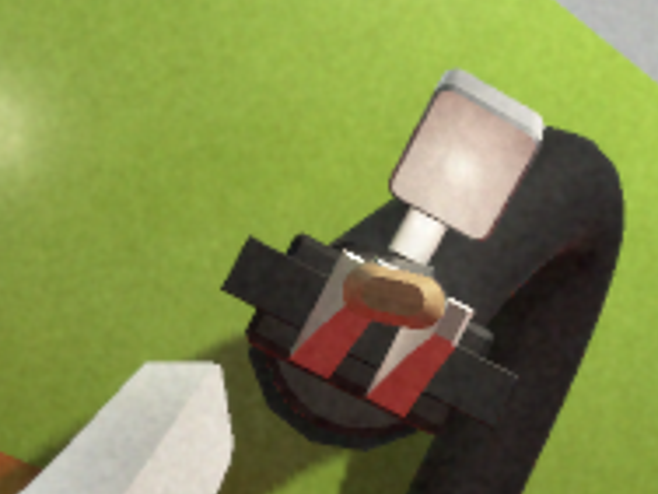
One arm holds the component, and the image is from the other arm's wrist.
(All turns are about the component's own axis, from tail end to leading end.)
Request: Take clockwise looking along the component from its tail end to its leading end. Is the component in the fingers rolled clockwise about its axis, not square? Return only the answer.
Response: yes

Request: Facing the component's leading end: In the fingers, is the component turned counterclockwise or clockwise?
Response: counterclockwise

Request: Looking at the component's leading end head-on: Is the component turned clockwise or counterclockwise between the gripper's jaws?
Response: counterclockwise

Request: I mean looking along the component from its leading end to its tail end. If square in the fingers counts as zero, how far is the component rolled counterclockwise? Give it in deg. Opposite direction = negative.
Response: 15.6
